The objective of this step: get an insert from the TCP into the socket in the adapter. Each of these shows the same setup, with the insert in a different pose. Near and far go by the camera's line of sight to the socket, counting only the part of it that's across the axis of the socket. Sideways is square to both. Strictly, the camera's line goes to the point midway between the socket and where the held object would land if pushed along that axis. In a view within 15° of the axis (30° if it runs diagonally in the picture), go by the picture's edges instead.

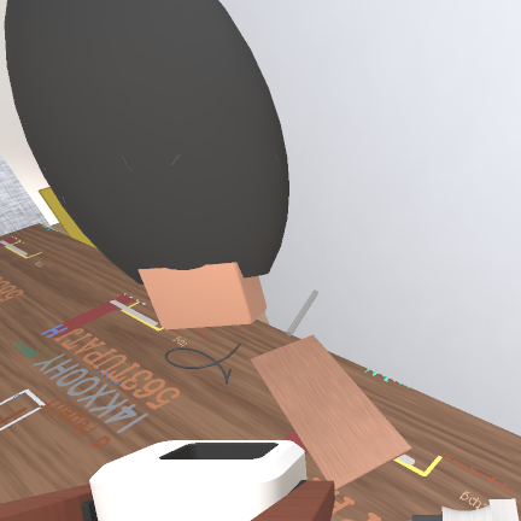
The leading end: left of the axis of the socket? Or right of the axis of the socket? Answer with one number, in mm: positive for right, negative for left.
2.3

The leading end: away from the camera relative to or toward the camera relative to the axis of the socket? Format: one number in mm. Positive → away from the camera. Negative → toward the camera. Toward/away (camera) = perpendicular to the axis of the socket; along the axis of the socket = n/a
1.0

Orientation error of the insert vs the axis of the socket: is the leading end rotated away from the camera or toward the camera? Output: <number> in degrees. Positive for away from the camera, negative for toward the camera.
14.8

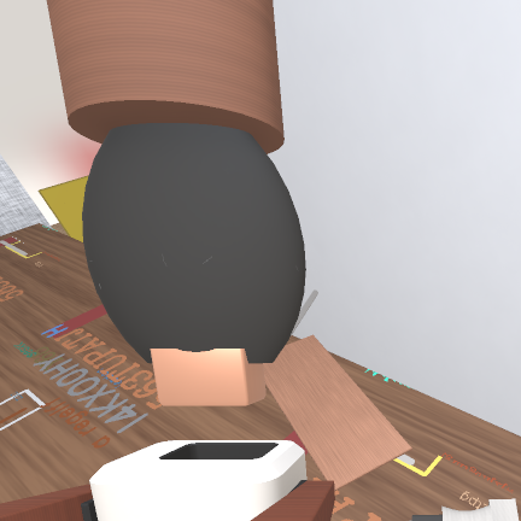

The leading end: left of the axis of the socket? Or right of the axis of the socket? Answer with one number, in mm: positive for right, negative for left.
0.0

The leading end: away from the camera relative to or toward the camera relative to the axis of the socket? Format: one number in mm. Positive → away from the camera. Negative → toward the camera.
0.0

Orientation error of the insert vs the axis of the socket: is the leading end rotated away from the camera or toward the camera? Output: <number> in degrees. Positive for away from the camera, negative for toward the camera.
0.0

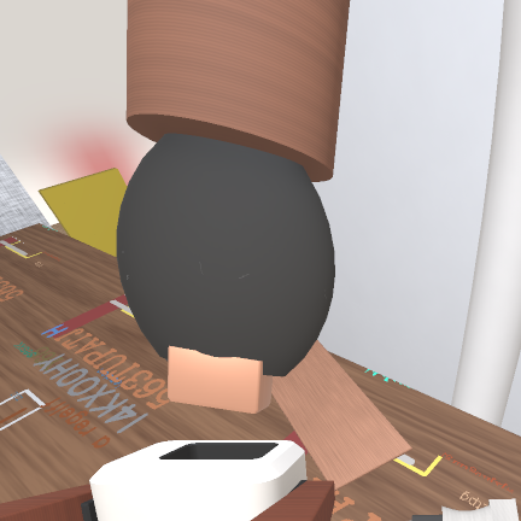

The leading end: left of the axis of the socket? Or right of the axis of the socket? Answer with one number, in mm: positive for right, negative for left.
1.1

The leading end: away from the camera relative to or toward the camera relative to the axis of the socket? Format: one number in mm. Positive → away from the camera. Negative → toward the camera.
2.6

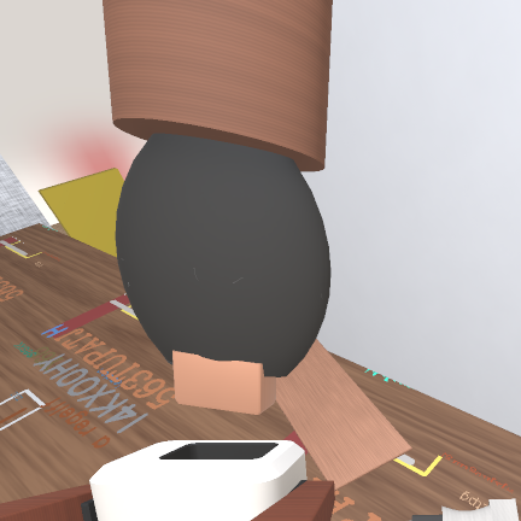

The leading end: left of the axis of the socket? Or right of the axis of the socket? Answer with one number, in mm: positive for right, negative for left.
2.4

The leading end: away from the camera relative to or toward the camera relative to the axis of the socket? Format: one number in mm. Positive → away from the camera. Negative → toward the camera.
4.5

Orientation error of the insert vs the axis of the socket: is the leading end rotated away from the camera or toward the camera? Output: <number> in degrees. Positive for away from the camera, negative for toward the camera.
8.8

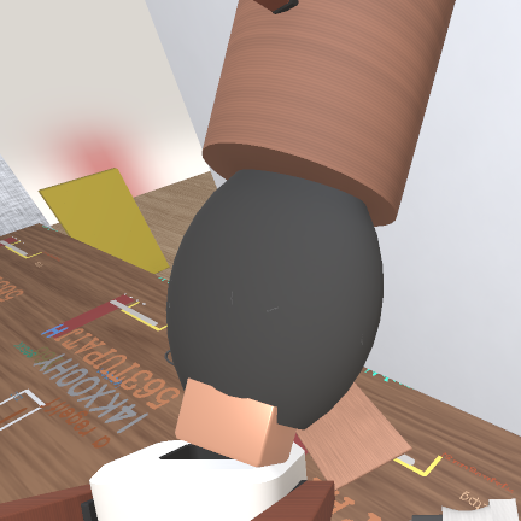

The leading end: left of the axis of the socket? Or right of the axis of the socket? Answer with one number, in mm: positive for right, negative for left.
2.0

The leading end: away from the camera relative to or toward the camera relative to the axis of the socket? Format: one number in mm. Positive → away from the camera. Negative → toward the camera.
-13.7
